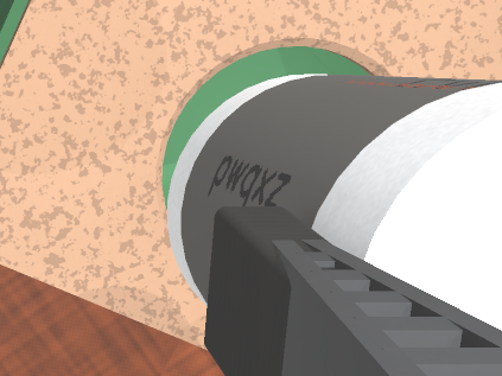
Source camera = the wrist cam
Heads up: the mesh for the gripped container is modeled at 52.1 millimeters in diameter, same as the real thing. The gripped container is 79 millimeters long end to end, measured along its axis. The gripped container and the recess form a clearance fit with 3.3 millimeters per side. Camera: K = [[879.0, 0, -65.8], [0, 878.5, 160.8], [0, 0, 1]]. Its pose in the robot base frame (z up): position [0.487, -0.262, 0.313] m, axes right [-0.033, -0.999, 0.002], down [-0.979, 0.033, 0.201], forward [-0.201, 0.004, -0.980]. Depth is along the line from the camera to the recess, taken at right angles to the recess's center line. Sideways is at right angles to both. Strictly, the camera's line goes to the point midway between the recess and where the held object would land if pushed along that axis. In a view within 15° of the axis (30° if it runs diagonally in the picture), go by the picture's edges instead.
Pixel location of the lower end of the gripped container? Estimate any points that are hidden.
[297, 207]
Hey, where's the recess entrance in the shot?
[290, 173]
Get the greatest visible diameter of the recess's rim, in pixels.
259 px
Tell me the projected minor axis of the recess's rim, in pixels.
236 px
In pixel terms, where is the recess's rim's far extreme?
[392, 232]
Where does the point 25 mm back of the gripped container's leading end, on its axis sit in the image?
[359, 233]
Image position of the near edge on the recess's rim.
[184, 112]
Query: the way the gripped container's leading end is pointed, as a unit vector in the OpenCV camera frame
[0.00, -0.11, 0.99]
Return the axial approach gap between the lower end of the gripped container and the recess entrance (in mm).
34.5 mm
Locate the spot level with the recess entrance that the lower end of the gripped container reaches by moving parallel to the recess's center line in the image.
[237, 170]
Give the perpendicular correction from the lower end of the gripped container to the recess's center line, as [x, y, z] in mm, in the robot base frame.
[-1.0, -12.2, 0.0]
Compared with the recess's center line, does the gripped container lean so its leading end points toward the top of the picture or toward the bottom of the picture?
down
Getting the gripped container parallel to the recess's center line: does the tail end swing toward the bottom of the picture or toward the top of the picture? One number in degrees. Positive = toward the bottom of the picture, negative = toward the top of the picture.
4
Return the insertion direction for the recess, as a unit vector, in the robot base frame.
[0.00, 0.00, -1.00]
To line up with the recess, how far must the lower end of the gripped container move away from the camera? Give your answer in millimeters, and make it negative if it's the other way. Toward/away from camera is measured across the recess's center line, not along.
11.0
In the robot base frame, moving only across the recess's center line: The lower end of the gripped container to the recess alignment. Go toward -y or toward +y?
-y
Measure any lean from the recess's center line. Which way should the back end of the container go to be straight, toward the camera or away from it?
Away from the camera, by 3°.
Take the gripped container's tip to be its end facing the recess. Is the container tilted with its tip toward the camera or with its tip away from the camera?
It's tilted 3° with its tip away from the camera.
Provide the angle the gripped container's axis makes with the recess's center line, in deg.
5°
